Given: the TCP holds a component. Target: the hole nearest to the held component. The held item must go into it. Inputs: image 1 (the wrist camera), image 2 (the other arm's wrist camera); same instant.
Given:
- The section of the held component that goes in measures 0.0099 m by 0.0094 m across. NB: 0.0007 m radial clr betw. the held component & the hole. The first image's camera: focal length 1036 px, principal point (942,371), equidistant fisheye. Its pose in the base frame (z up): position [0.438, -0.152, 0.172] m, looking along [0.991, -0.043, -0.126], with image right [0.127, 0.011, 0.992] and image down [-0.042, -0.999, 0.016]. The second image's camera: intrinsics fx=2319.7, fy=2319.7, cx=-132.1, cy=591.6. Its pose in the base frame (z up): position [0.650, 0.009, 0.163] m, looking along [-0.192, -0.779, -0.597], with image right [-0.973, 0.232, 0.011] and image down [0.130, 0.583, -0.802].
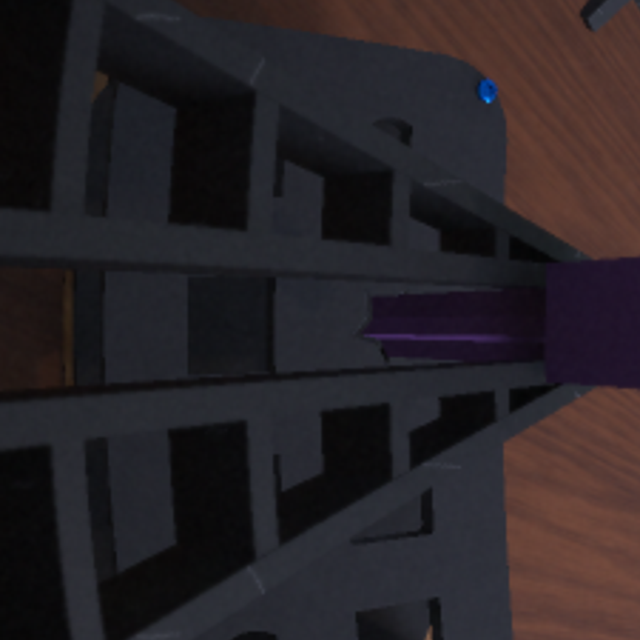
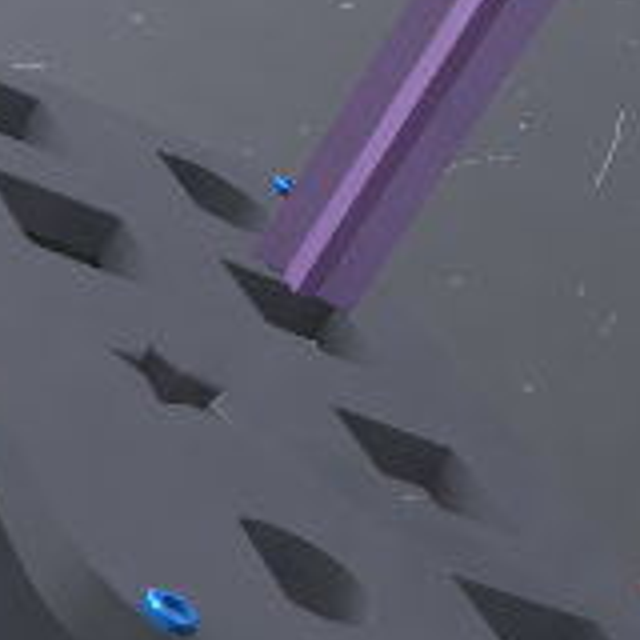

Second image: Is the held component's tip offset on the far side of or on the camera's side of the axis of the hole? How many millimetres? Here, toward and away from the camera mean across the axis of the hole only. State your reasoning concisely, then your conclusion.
The second image: tip at (303,281), hole at (176,381)
The first image: tip at (387,323), hole at (386,323)
Let g be the gap along the axis, d the offset away from the second image's camera, and s the offset to the right in the second image
s ≈ 4.6 mm
In the second image it looks 12.8 mm out along the axis: 0.95 g + 0.31 d = 12.8
In the first image it looks 0.0 mm across the axis (down is positive): 0.82 d - 0.57 s = 0.0
Solving: g = 12.4 mm, d = 3.2 mm
=> far side, 3.2 mm
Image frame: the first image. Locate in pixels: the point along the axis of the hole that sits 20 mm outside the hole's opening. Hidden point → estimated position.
(439,323)
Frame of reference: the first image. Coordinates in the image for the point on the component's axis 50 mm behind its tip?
(561,323)
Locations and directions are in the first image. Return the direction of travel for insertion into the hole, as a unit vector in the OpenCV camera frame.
[-0.83, -0.03, 0.56]
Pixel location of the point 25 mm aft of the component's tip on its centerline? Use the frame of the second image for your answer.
(468,22)
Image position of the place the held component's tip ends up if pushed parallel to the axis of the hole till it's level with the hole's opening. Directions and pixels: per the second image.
(227,399)
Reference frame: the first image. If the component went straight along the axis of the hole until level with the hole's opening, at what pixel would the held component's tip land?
(357,323)
